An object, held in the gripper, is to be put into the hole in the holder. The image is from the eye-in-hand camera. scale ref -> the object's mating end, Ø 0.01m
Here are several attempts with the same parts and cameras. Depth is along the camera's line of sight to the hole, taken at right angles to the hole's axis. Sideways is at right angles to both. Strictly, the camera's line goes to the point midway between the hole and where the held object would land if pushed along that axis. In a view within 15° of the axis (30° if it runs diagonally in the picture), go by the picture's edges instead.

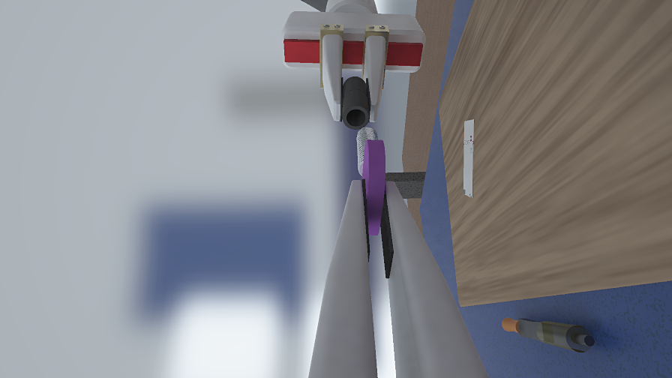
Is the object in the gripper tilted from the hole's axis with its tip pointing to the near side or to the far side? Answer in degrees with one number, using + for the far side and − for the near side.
0

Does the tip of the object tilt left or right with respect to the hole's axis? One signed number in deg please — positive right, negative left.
0

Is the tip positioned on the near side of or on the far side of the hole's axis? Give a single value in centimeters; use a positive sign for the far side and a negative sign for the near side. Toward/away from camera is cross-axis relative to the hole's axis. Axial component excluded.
-0.51
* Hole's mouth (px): (356, 117)
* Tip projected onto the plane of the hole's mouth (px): (364, 108)

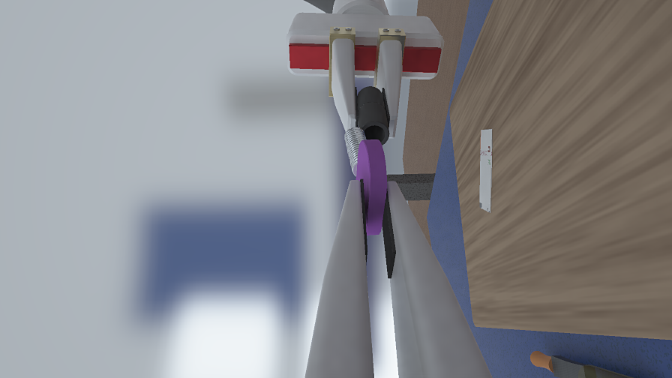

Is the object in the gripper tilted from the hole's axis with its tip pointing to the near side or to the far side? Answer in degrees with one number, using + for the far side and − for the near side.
-1

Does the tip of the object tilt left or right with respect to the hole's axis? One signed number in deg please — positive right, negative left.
-7

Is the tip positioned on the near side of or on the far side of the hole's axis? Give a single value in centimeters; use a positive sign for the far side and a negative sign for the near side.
-0.16
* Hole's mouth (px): (373, 135)
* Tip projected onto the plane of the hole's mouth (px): (354, 134)

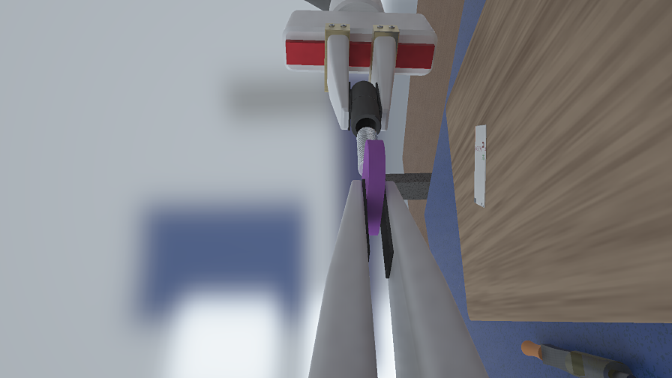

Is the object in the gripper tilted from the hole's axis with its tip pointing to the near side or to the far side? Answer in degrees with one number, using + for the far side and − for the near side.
0

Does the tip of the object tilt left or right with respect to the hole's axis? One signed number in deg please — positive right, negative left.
0

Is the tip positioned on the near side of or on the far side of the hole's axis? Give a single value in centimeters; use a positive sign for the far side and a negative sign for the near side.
0.00
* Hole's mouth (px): (366, 127)
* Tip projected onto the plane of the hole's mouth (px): (366, 127)

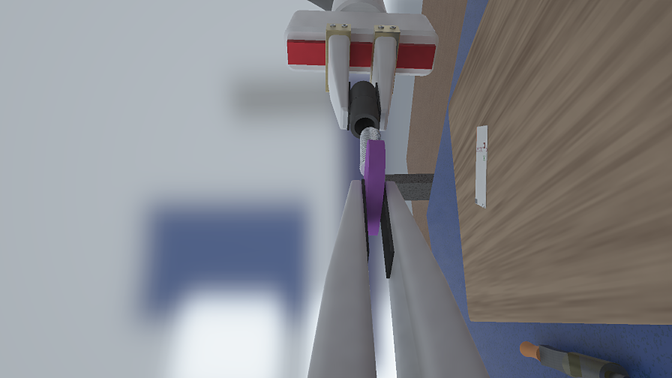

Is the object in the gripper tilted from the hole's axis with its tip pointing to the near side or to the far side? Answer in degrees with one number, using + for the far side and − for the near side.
0

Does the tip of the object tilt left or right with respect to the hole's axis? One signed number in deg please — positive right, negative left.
1

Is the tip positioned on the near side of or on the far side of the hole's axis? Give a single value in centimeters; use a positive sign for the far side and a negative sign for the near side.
-0.01
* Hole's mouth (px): (364, 127)
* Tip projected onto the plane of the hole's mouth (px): (369, 126)

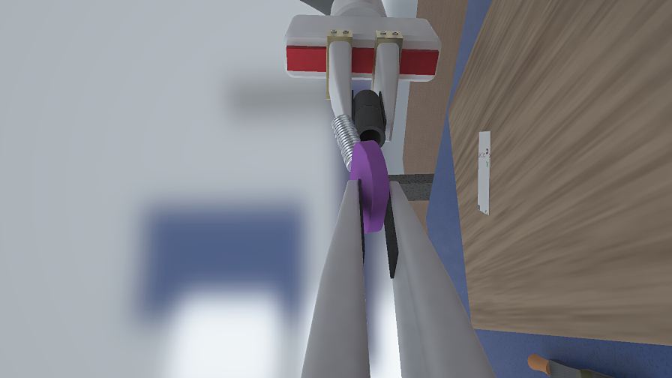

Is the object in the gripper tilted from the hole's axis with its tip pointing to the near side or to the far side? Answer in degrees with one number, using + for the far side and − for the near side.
-12

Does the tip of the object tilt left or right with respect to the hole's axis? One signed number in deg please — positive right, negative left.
-14

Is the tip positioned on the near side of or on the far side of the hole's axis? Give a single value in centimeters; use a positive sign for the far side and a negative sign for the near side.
-1.06
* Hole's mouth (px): (370, 139)
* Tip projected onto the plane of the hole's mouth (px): (341, 120)

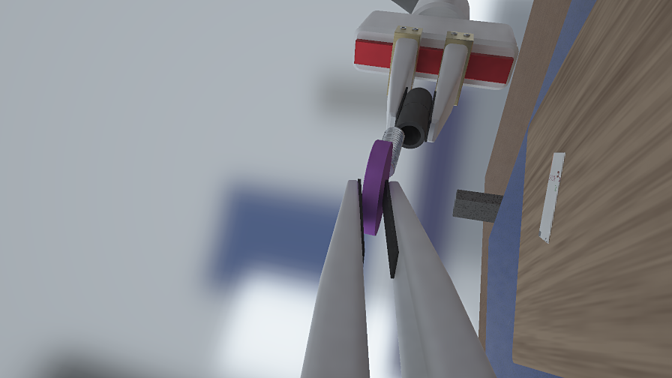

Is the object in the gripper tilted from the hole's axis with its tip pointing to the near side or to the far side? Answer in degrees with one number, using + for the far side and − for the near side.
-2

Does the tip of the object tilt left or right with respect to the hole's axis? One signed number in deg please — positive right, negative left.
0
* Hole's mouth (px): (409, 135)
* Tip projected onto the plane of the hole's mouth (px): (395, 133)

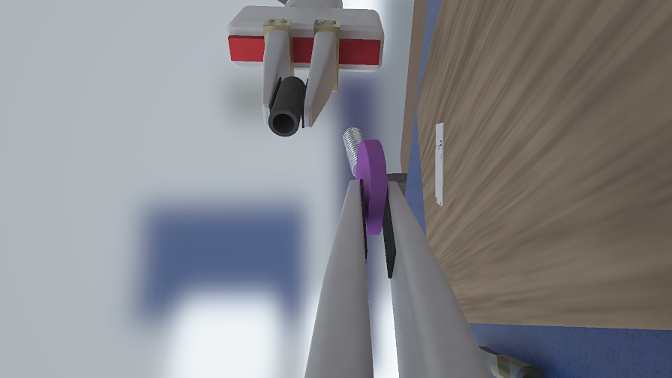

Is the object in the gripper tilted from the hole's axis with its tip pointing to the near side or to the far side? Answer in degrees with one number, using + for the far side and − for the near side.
1

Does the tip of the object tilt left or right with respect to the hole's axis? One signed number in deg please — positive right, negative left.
-8
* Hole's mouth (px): (283, 123)
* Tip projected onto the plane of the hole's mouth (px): (352, 132)

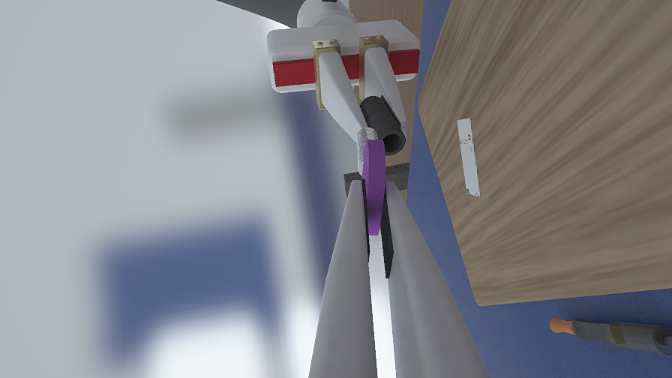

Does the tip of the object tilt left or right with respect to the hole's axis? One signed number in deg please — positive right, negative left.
10

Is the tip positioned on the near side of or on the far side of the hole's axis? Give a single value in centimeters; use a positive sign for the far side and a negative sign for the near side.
-1.15
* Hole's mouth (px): (391, 143)
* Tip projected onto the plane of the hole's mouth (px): (366, 134)
